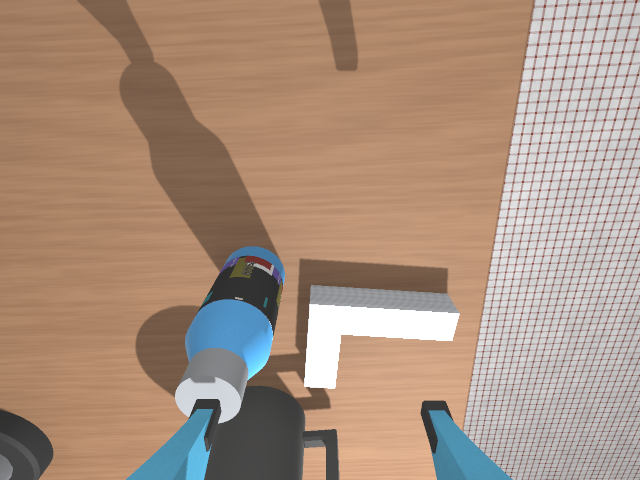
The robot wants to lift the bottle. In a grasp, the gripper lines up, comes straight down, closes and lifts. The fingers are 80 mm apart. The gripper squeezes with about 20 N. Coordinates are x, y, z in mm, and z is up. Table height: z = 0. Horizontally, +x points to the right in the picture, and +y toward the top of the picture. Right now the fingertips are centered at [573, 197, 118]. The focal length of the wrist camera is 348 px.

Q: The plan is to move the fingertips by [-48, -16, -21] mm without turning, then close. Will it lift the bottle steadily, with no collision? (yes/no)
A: yes
